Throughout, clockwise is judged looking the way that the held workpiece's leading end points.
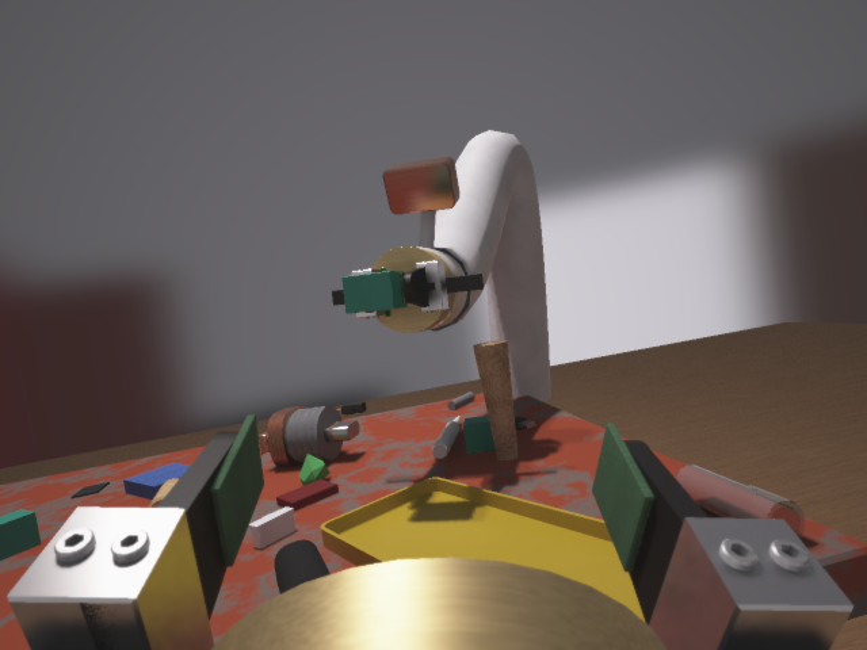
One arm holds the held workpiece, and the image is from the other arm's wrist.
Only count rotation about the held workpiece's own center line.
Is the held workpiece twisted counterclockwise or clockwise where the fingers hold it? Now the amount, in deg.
0°

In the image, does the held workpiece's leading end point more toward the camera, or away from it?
toward
